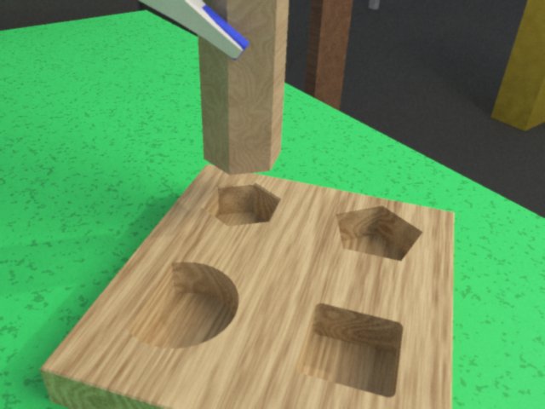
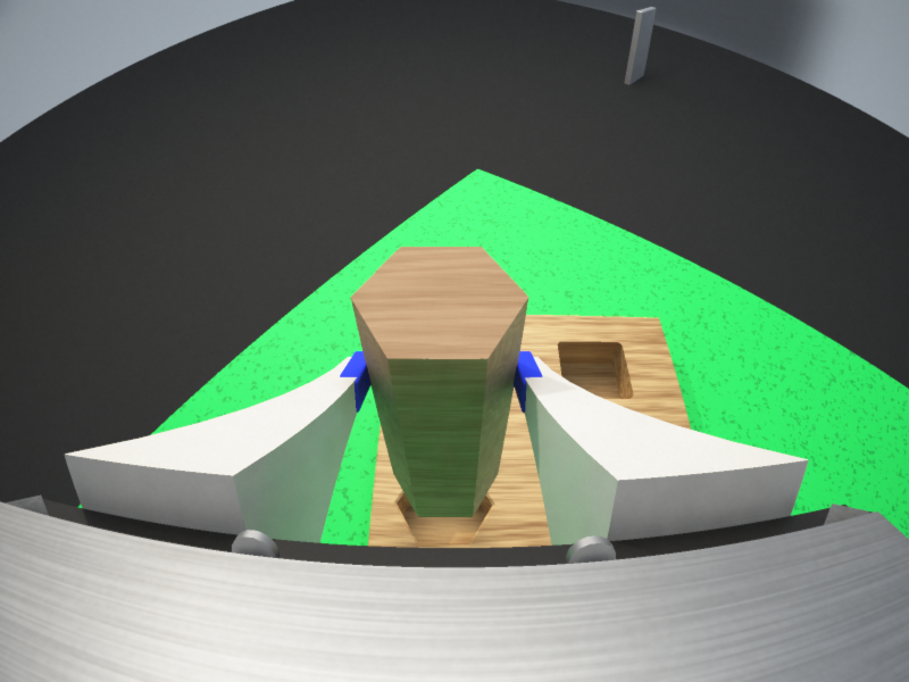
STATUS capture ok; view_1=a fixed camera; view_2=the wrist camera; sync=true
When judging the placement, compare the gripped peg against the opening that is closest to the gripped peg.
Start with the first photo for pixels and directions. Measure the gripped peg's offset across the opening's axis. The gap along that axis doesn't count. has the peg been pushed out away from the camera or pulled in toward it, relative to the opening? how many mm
pulled in toward the camera, 1.2 mm
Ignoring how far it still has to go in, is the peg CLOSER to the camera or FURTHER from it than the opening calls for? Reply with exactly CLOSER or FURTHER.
CLOSER
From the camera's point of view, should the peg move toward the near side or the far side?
Toward the far side.
